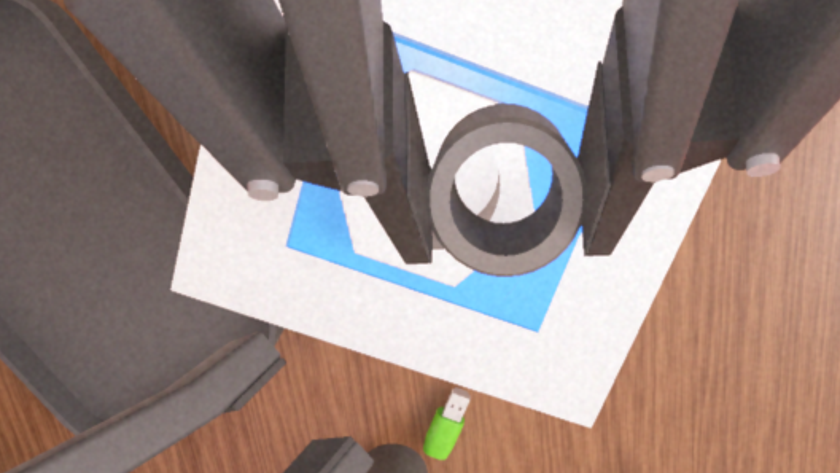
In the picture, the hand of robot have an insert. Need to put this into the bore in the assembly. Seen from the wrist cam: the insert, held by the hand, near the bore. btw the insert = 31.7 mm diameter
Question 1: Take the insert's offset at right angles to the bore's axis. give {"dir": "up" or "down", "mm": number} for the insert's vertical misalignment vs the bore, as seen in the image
{"dir": "up", "mm": 3.5}
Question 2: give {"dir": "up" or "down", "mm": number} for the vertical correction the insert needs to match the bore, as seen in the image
{"dir": "down", "mm": 3.5}
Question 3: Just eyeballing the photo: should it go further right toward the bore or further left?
It should go further left.
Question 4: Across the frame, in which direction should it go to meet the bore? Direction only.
left
